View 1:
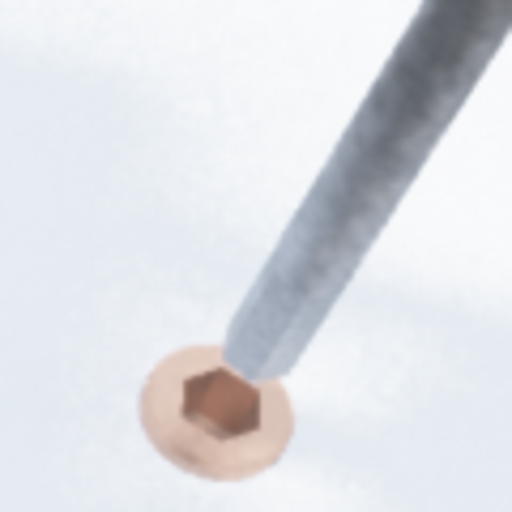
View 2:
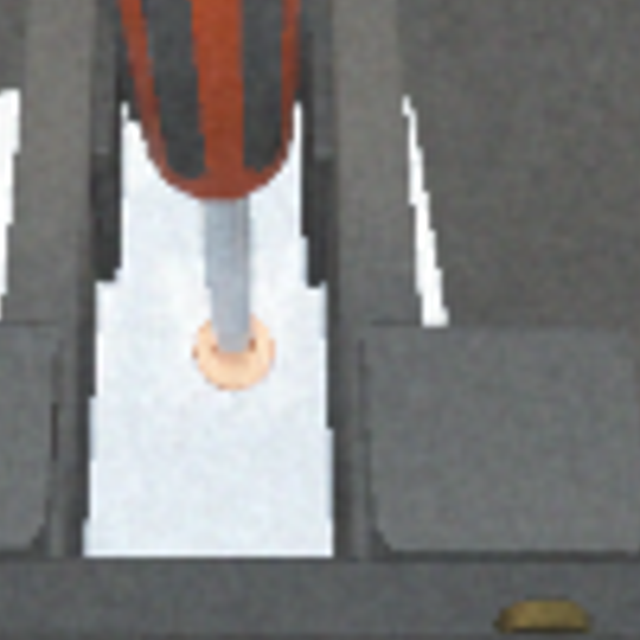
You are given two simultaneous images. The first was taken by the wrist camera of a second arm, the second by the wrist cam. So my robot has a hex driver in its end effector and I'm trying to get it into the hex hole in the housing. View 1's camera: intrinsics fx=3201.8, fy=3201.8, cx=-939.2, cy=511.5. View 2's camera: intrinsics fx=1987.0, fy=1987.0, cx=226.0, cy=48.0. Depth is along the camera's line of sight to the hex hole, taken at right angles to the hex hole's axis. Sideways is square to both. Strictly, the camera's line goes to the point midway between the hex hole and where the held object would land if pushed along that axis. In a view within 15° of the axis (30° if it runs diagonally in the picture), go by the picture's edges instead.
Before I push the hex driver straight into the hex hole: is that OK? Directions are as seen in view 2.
No. Roll the hex driver 7° counterclockwise, as seen from its rear end. Then slide it straight in.
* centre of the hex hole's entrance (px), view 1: (221, 404)
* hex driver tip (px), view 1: (255, 354)
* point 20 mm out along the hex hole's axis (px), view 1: (329, 229)
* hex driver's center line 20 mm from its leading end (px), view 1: (375, 162)
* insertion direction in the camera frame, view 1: [0.02, 0.46, 0.89]
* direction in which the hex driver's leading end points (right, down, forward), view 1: [0.00, 0.49, 0.87]
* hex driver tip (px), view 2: (233, 335)
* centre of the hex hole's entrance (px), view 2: (234, 348)
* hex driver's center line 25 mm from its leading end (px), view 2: (229, 280)
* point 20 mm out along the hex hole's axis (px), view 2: (236, 309)
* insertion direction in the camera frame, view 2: [-0.01, 0.34, 0.94]
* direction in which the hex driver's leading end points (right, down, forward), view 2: [0.02, 0.35, 0.94]
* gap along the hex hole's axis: 5.9 mm
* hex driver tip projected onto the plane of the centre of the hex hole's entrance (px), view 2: (232, 346)
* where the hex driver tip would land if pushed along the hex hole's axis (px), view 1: (225, 402)
